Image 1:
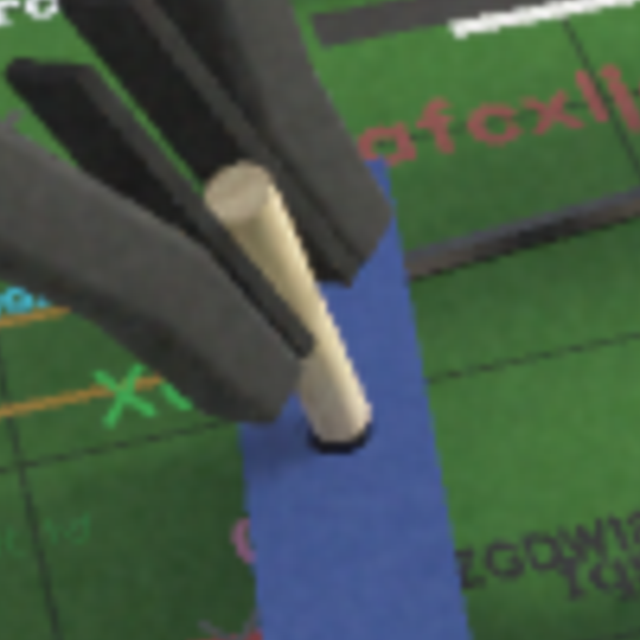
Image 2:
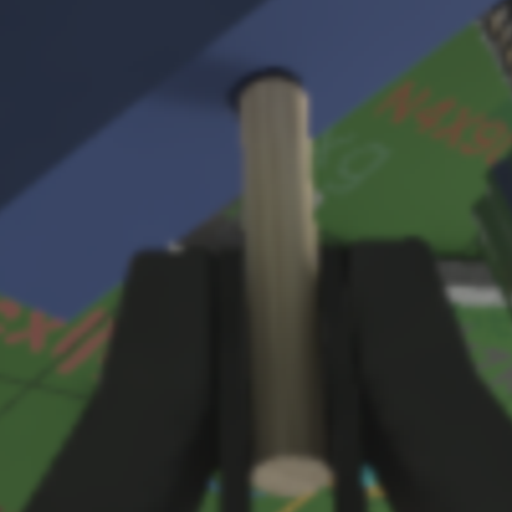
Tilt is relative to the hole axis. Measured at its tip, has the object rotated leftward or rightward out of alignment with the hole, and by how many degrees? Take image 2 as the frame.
Rightward, 14.7°
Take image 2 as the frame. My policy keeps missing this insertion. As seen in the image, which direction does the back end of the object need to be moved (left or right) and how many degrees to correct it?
Right, 14.7 degrees
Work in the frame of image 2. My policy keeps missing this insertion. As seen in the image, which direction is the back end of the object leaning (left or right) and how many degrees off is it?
Left, 14.7 degrees
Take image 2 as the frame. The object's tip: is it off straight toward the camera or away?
Away, by 6.6°.
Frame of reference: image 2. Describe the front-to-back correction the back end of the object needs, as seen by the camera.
Leaning away from the camera
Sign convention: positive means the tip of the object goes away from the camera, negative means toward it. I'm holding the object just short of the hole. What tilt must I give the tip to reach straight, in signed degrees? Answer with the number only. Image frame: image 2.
-6.6
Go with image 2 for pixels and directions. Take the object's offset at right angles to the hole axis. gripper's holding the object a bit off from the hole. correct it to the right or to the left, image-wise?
to the left
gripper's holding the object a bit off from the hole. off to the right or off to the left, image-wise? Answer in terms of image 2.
to the right
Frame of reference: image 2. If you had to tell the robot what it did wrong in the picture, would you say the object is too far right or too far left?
I'd say it's too far right.
